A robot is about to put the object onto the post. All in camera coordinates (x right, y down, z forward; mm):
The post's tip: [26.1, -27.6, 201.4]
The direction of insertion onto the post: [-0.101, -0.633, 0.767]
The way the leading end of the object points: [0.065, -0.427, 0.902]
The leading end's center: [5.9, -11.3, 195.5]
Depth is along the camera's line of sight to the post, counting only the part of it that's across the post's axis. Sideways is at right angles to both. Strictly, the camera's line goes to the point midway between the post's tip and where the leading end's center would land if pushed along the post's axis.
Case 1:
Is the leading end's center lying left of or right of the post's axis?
Left

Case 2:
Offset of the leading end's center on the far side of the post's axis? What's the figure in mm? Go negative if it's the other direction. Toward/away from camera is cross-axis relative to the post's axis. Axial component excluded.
2

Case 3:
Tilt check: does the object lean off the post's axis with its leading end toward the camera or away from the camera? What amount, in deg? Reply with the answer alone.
Away, 16.4 degrees

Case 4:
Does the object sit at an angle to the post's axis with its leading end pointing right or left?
Right
